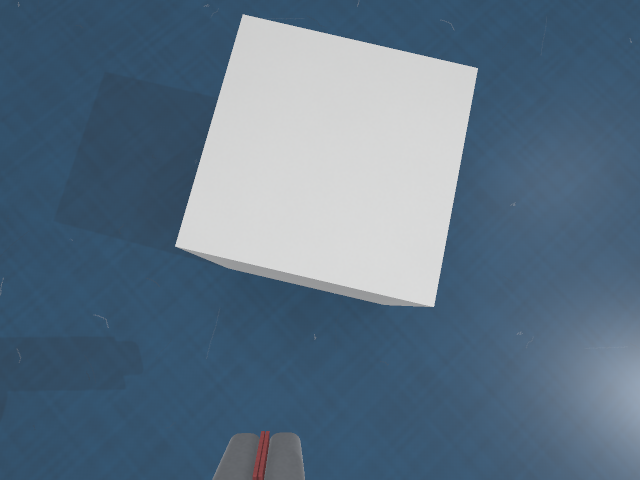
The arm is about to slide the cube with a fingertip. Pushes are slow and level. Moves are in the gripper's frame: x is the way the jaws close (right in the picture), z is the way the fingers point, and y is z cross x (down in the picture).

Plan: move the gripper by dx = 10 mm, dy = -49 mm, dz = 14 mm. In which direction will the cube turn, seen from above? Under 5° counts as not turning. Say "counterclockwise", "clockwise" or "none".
none
